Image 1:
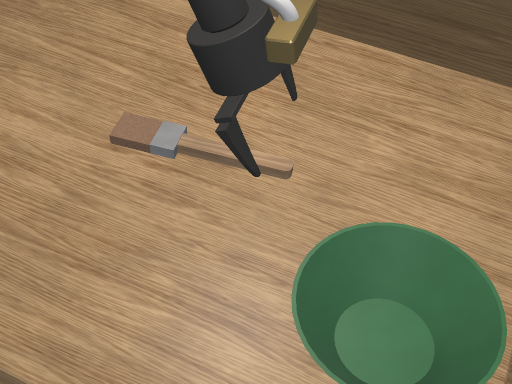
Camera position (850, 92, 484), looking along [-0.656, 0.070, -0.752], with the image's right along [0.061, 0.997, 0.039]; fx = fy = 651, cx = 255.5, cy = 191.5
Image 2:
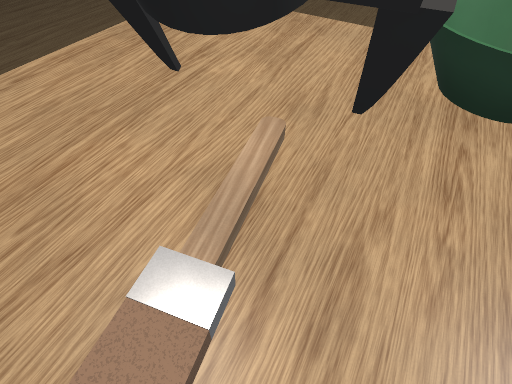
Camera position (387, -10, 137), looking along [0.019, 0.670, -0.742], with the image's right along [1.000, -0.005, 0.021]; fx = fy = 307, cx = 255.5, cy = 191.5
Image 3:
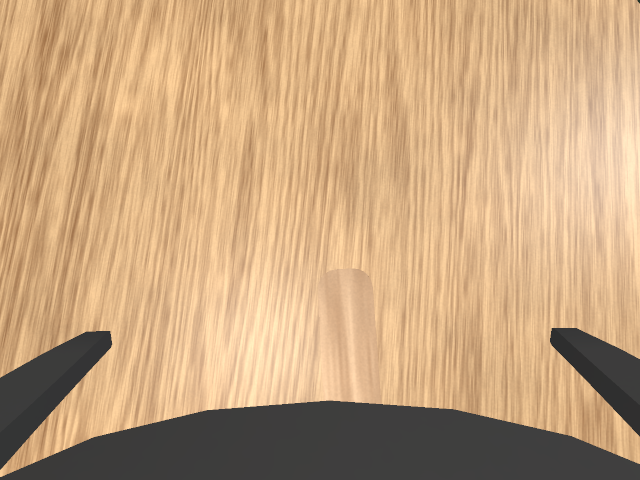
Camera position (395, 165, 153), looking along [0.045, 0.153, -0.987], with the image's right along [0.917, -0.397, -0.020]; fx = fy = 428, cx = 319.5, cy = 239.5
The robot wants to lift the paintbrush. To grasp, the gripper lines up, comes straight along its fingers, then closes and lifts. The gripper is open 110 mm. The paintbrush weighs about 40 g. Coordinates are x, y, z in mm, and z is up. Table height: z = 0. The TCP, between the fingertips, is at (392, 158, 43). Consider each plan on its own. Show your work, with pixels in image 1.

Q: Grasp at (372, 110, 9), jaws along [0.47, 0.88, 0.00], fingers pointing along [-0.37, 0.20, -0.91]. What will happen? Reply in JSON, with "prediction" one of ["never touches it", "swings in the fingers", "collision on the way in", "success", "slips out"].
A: Open fingertips: (180, 130) and (276, 164)
Their height above the table: 9 mm
Way in: a finger hits the paintbrush at (178, 129).
Answer: {"prediction": "collision on the way in"}

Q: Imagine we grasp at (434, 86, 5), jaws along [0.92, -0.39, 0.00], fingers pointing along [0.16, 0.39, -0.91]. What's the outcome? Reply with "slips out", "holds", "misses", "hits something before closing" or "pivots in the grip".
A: Open fingertips: (181, 237) and (225, 157)
Their height above the table: 5 mm
Way in: a finger hits the paintbrush at (220, 151).
Answer: hits something before closing

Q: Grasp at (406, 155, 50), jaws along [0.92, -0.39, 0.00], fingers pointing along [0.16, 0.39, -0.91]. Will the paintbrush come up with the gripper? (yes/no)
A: Open fingertips: (256, 180) and (292, 105)
Their height above the table: 50 mm
Way in: clear.
Between the pads: nothing. They close 40 mm short of it.
Answer: no

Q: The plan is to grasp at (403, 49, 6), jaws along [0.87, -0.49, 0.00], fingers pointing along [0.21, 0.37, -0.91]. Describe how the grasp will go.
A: Open fingertips: (136, 208) and (194, 137)
Their height above the table: 6 mm
Way in: clear.
The fingers overlap it by 8 mm from their tips.
Width at the pads: 18 mm
Once gripped, the pads press on it head-on.
Weight: about 40 g
Center of mass: (187, 144)
The pads can hold that.
Answer: It's held firmly, and lifts cleanly.

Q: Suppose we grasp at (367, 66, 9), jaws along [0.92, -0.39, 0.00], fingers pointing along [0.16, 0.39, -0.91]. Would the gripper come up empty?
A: Open fingertips: (161, 180) and (204, 110)
Their height above the table: 9 mm
Way in: clear.
The fingers overlap it by 4 mm from their tips.
Width at the pads: 17 mm
Once gripped, the pads press on it head-on.
Weight: about 40 g
Center of mass: (187, 144)
The pads can hold that.
Answer: No

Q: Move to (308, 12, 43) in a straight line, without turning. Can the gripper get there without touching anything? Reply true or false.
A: Path of the gripper's tip: (277, 135) to (132, 81)
Height above the table: 43 mm to 43 mm
Nothing is in the way.
Answer: true

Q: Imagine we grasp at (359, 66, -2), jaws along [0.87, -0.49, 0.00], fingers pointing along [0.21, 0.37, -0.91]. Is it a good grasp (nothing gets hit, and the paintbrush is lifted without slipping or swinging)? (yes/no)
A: Open fingertips: (157, 180) and (210, 114)
Their height above the table: -2 mm
Way in: a finger hits the table at (155, 177).
Answer: no

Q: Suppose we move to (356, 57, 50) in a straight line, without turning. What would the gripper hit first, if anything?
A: Path of the gripper's tip: (277, 135) to (173, 106)
Height above the table: 43 mm to 50 mm
Nothing is in the way.
Answer: Nothing
